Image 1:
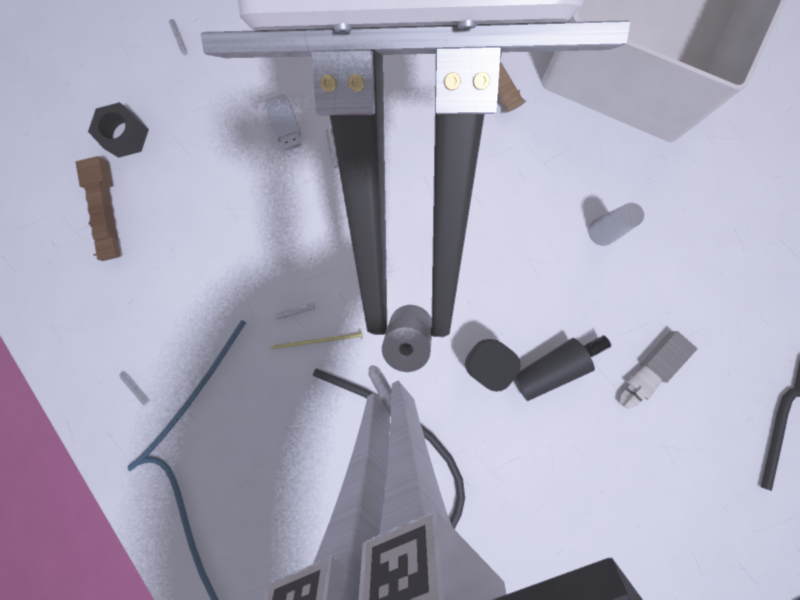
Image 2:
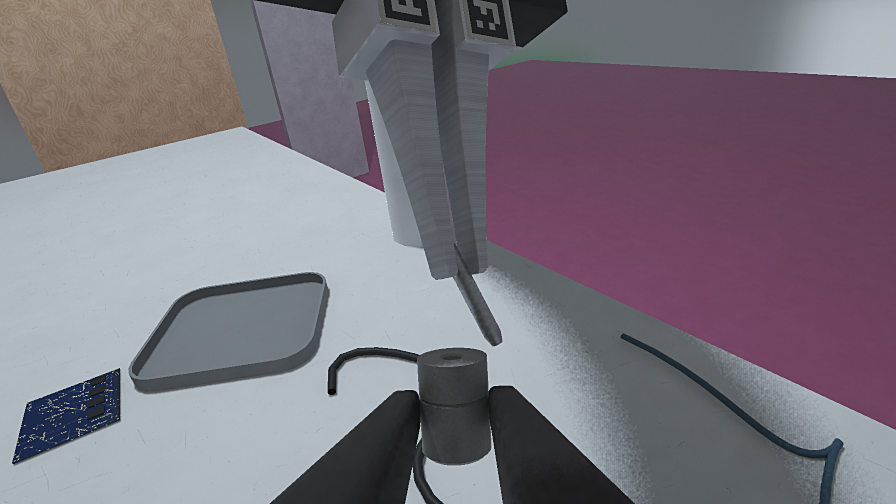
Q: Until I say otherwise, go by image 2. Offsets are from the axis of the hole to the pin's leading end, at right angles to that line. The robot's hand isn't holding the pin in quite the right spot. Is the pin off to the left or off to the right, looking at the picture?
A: It's off to the right.
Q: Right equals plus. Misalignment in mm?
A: 12.1 mm
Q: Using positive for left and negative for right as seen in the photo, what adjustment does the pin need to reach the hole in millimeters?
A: +12.1 mm
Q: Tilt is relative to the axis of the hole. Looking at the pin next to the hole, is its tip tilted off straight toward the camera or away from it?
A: Its tip is tilted off toward the camera.
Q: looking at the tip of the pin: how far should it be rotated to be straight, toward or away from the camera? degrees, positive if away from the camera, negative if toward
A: +1.8°
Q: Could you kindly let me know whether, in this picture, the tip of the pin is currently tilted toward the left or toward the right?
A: The tip is tilted toward the right.
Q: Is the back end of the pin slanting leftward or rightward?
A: It slants leftward.
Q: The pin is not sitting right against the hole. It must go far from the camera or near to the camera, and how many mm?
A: Near to the camera, by 7.8 mm.
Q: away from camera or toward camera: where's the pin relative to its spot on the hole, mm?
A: away from camera, 7.8 mm
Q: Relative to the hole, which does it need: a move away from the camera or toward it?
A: toward
